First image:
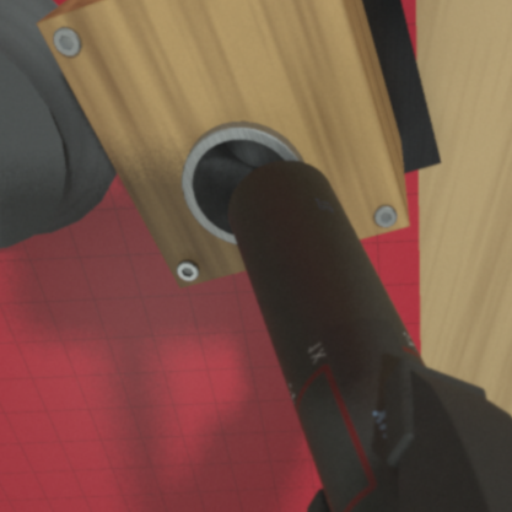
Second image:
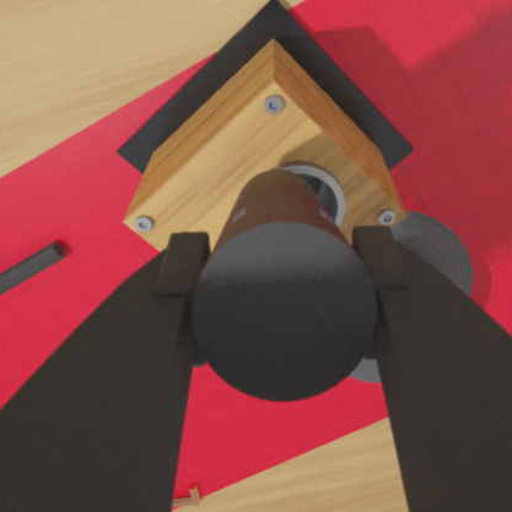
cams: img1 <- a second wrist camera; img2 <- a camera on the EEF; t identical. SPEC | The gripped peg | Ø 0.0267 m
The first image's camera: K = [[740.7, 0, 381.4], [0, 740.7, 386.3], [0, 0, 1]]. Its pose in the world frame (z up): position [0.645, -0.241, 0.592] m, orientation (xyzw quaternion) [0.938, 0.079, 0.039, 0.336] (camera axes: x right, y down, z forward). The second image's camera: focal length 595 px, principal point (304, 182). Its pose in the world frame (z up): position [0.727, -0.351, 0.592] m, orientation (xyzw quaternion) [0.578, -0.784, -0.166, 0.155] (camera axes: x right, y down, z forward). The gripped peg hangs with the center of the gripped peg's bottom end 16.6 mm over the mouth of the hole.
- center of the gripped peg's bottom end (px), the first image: (282, 208)
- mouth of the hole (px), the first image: (245, 190)
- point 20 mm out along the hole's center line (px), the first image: (235, 226)
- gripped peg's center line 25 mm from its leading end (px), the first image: (309, 272)
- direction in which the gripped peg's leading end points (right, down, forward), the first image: [-0.33, -0.72, 0.61]
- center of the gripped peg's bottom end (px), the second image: (277, 210)
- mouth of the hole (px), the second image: (298, 209)
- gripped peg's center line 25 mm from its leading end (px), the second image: (278, 222)
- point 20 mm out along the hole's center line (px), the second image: (301, 238)
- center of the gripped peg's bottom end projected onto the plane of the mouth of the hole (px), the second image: (276, 187)
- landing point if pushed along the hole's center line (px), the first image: (287, 180)
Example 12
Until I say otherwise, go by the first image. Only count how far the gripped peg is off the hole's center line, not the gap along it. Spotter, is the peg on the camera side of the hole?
Yes
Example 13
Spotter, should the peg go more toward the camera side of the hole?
No
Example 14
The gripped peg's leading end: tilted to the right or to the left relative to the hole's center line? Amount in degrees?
20 degrees left
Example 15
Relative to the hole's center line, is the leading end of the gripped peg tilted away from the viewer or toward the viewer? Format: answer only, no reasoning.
toward
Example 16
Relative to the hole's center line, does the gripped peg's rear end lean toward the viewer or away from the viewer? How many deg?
4 degrees away
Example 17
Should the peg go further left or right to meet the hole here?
left
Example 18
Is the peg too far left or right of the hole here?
right
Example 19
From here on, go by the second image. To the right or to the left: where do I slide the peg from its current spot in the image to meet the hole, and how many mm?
To the right, 7 mm
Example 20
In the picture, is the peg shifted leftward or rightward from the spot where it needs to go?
It's shifted leftward.
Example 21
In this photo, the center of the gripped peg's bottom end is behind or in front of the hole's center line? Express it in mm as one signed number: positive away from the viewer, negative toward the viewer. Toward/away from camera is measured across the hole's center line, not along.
-9
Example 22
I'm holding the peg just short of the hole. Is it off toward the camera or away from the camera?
It's off toward the camera.
